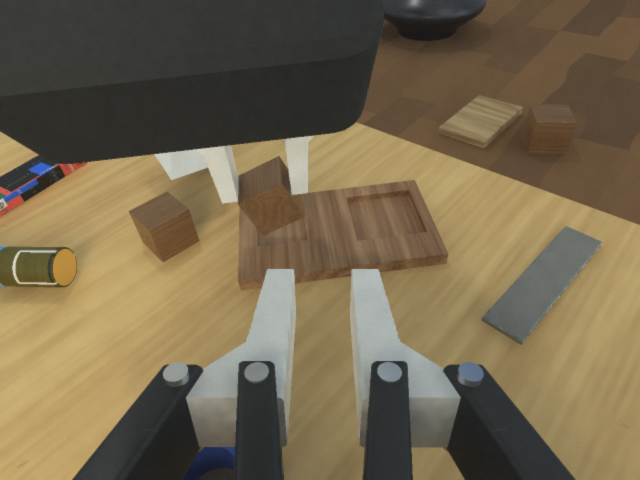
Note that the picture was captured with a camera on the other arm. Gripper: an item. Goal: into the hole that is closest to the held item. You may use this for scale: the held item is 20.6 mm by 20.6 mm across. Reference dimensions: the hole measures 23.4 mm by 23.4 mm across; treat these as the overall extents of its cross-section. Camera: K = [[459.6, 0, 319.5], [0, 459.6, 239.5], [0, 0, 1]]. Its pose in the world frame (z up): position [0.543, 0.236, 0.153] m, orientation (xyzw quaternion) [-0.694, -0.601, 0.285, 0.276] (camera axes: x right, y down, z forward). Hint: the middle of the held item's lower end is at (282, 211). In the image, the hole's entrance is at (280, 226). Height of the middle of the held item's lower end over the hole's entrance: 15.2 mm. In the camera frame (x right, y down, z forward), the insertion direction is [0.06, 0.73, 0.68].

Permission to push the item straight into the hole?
No. Swing the item's back end 22° to the right, pivoting on its leading end. Move the item 1.9 mm to the left and 7.4 mm away from the viewer. Then guide it straight in.
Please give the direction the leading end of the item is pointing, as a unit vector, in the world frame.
[0.00, 0.38, -0.93]
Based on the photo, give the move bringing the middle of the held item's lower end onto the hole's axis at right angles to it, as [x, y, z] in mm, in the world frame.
[-7.3, -2.2, 0.0]
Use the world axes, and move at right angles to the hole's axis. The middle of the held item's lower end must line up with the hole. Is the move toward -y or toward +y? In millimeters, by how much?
2.2 mm -y
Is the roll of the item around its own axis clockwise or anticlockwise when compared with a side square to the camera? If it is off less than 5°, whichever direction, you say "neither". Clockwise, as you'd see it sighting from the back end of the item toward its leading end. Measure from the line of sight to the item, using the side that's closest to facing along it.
clockwise
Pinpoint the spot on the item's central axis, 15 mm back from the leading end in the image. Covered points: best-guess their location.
(265, 188)
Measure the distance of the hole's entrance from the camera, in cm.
22.3 cm
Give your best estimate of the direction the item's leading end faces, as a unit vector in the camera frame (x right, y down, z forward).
[0.43, 0.63, 0.65]
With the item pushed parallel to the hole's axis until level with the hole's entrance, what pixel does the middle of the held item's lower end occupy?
(286, 236)
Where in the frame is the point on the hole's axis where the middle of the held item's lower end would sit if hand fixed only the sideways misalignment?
(276, 202)
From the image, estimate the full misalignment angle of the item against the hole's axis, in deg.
22
